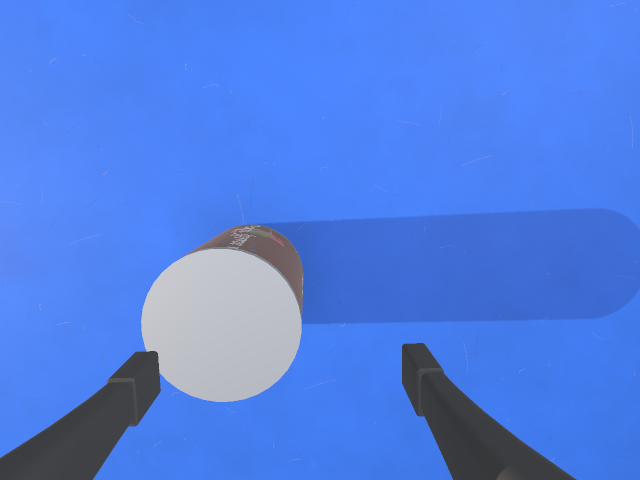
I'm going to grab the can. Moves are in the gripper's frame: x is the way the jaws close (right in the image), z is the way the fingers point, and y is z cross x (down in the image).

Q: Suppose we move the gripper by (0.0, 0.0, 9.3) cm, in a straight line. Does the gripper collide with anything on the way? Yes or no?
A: Yes

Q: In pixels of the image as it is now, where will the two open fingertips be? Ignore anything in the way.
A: (216, 297) and (365, 293)

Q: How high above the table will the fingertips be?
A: 7.2 cm
